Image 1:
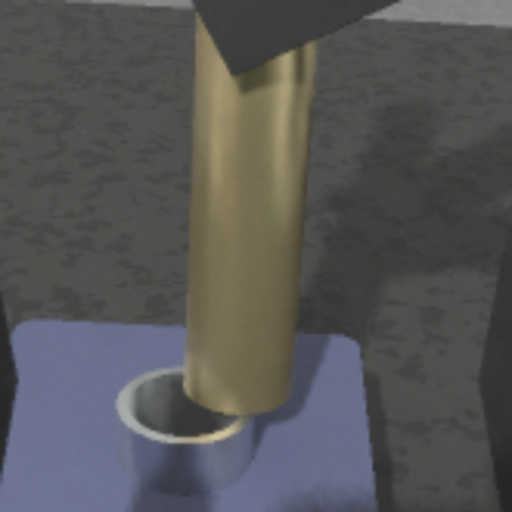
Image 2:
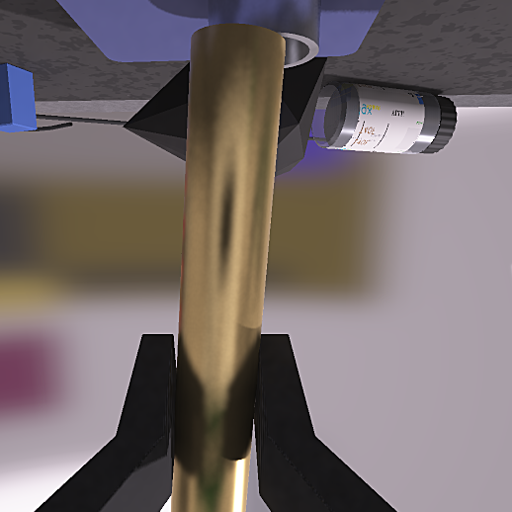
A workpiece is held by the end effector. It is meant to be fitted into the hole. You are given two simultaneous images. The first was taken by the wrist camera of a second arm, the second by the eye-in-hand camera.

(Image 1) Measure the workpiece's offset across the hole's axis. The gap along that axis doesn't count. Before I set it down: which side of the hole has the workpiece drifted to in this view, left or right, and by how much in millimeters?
Right, 8.8 millimeters
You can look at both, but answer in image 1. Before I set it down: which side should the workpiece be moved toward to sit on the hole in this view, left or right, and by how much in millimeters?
Left, 8.8 millimeters
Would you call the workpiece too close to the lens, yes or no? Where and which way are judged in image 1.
No
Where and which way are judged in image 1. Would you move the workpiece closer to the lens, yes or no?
Yes
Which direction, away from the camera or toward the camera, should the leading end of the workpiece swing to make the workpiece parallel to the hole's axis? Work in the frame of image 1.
Away
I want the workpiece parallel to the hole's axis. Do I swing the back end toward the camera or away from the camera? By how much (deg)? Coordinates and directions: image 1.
Toward, 3 degrees
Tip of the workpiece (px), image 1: [237, 386]
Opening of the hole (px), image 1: [185, 403]
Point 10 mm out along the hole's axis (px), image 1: [187, 352]
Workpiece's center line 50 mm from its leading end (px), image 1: [253, 104]
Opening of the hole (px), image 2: [263, 53]
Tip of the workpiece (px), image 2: [238, 42]
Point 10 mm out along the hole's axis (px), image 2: [261, 104]
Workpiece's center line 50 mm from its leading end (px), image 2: [222, 295]
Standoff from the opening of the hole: 0.7 mm
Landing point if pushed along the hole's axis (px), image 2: [238, 38]
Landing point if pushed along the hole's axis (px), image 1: [237, 390]
